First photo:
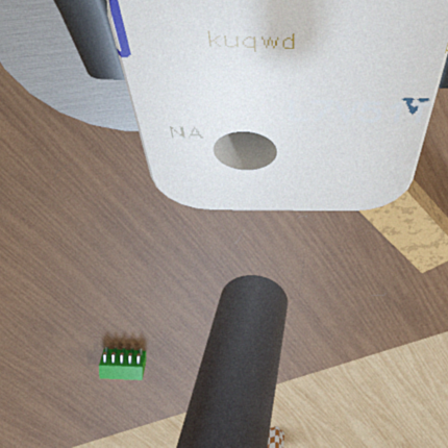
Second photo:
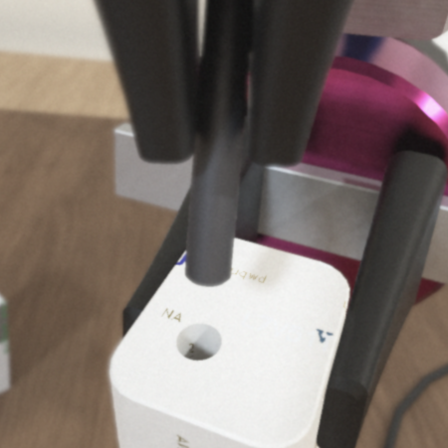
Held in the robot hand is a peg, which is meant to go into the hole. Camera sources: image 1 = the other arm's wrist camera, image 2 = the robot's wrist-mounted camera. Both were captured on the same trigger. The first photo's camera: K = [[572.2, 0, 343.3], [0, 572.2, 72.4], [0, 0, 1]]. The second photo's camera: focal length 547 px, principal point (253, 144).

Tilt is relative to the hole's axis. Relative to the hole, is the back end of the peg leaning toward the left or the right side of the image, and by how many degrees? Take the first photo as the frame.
Toward the left side, 7 degrees

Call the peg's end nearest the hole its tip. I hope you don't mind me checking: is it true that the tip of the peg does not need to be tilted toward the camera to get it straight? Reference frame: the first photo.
No

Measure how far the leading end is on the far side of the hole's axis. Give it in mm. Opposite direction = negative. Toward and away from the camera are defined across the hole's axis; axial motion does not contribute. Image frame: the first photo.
1.5

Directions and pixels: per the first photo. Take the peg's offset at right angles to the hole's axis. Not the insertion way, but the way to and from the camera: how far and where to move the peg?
1.5 mm closer to the camera

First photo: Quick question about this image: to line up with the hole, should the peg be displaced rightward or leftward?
It should be displaced leftward.

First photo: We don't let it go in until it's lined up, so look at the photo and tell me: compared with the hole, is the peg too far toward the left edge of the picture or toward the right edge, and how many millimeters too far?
Toward the right edge, 2.0 mm

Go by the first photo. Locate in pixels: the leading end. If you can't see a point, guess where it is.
(255, 295)

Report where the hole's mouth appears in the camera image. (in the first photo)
(245, 151)

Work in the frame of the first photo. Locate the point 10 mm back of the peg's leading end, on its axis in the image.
(231, 407)

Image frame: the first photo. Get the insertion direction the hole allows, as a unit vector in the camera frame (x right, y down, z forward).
[-0.04, -0.70, 0.71]

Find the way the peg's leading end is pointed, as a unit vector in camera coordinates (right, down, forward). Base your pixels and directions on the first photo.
[0.02, -0.39, 0.92]

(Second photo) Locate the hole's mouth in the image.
(199, 341)

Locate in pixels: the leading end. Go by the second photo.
(207, 279)

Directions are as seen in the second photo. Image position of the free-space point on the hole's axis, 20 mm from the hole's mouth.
(198, 226)

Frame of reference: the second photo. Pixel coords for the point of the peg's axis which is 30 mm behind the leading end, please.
(227, 25)

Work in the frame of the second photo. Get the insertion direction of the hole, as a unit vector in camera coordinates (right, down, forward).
[-0.05, 0.86, 0.51]

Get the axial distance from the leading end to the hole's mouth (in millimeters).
13.7 mm

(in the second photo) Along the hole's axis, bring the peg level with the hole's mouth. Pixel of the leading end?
(206, 355)

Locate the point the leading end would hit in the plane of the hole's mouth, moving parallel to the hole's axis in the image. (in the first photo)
(265, 162)

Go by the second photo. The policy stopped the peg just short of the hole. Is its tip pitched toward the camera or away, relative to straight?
Its tip is pitched toward the camera.

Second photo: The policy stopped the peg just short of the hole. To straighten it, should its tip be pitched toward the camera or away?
Its tip should be pitched away from the camera.
